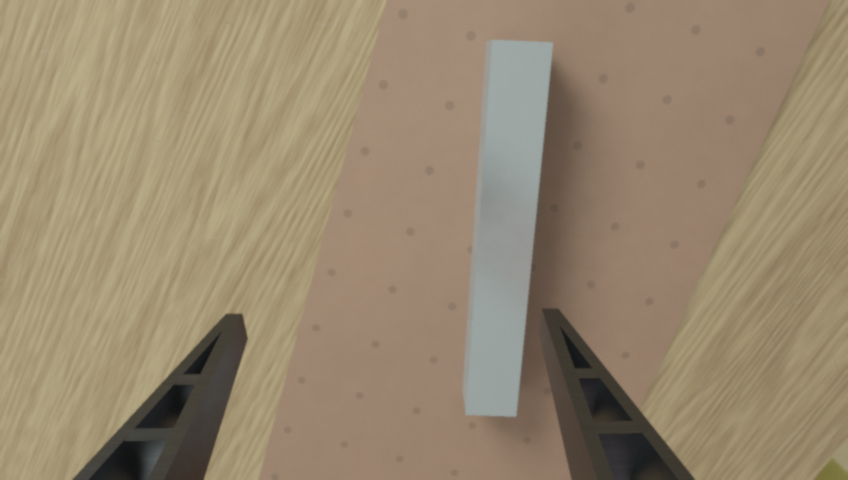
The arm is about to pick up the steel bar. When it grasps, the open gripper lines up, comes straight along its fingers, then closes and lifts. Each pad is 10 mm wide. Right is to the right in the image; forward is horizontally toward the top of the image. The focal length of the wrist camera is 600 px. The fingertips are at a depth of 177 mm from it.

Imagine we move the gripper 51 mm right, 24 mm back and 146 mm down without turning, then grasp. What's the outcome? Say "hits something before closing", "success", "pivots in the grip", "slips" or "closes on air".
success
